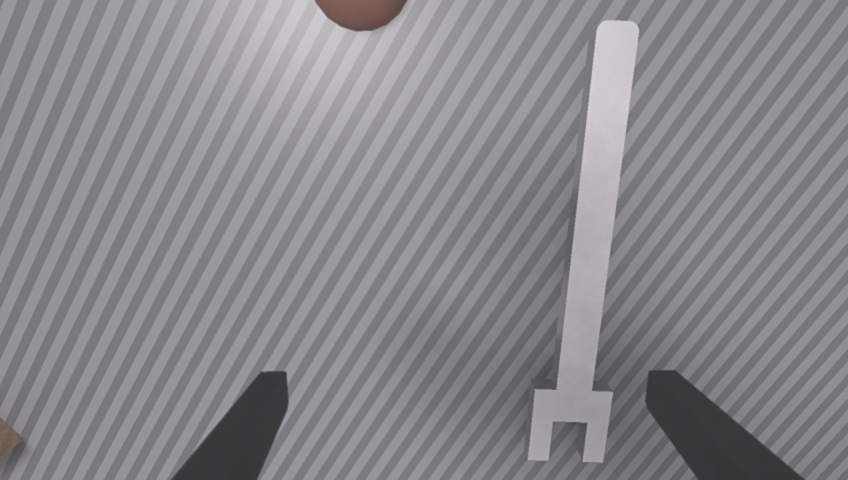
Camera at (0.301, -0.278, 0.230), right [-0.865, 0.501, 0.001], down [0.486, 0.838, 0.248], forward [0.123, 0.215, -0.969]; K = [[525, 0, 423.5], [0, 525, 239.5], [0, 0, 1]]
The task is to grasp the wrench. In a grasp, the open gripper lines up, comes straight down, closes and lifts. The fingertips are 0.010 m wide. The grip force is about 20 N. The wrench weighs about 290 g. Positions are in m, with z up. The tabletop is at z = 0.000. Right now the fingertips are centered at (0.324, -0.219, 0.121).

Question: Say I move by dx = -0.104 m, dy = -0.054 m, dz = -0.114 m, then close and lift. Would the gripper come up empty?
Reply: Yes.

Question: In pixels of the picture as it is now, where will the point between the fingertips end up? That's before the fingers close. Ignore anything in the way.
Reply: (608, 11)

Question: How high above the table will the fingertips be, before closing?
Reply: 0.007 m
